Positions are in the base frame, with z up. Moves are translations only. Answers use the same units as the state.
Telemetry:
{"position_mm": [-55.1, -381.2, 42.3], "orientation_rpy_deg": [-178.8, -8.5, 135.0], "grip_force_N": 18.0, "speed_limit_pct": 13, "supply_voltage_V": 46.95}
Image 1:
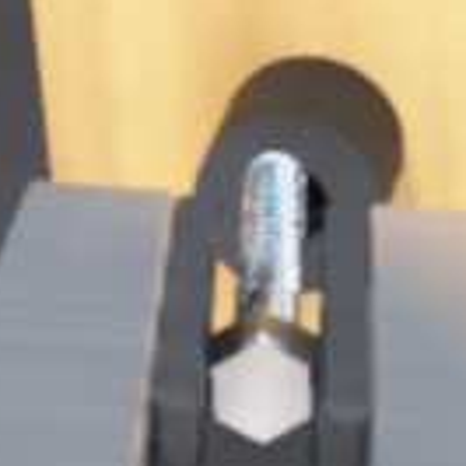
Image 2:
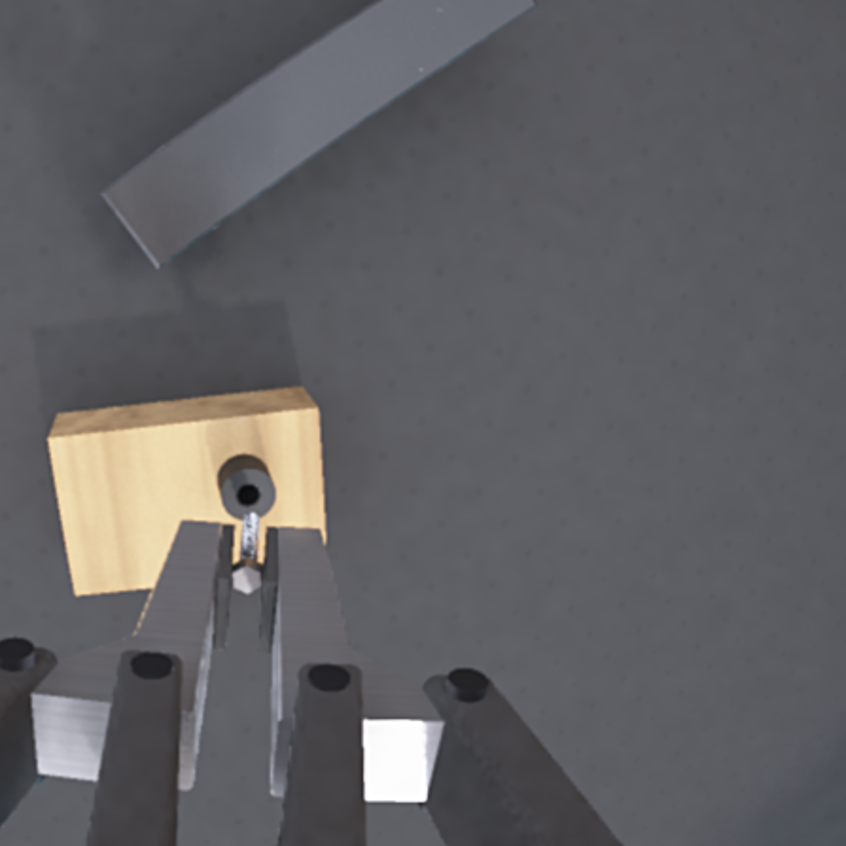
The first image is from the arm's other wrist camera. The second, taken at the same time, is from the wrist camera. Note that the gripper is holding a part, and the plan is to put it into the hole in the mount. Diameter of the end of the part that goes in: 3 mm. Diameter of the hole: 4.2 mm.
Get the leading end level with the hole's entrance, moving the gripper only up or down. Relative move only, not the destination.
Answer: [0.0, 0.0, -3.6]
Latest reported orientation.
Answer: [-178.8, -8.5, 135.0]
